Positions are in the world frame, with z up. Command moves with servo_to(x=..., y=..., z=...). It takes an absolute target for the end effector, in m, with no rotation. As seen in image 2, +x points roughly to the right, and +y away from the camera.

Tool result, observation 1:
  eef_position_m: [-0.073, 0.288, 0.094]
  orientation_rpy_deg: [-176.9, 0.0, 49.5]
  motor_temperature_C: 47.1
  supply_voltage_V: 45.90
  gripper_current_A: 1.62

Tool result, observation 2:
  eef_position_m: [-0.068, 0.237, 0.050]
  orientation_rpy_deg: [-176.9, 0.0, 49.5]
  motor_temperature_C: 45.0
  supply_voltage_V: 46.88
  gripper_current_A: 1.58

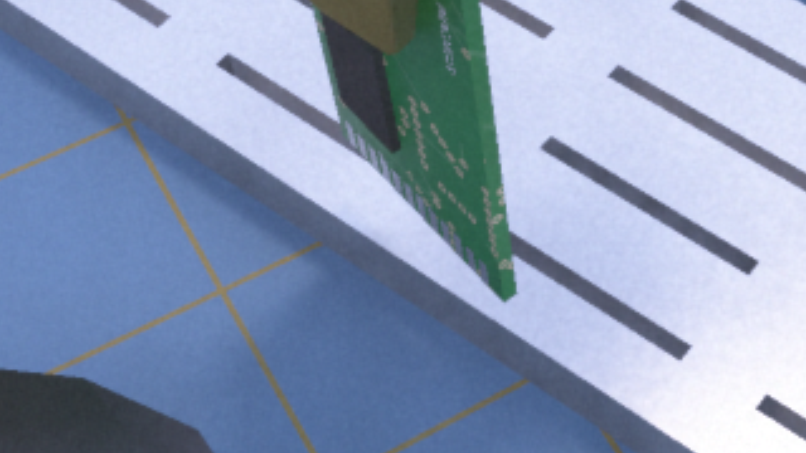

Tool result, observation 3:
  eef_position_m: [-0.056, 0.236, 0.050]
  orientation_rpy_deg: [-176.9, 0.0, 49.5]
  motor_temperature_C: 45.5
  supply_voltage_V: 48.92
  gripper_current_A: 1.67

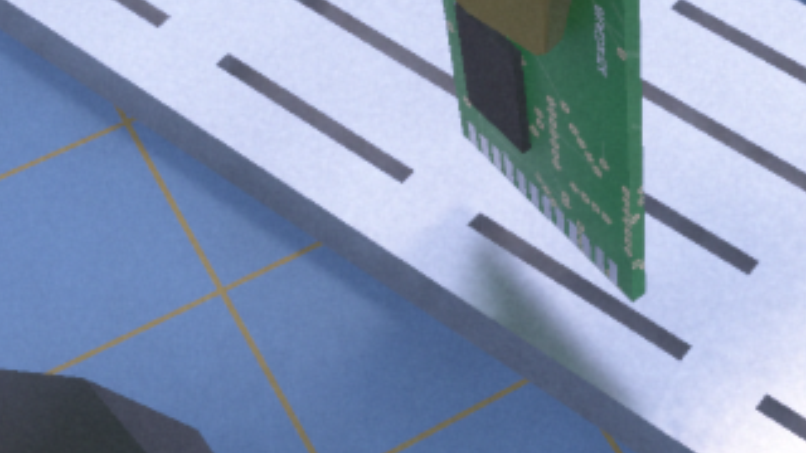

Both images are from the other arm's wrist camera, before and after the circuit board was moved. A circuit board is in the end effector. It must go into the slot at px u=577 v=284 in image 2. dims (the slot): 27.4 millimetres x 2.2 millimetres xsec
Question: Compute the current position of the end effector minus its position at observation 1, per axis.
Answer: [0.017, -0.052, -0.044]
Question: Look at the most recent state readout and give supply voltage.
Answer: 48.92 V
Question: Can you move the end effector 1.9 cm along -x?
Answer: servo_to(x=-0.075, y=0.236, z=0.050)
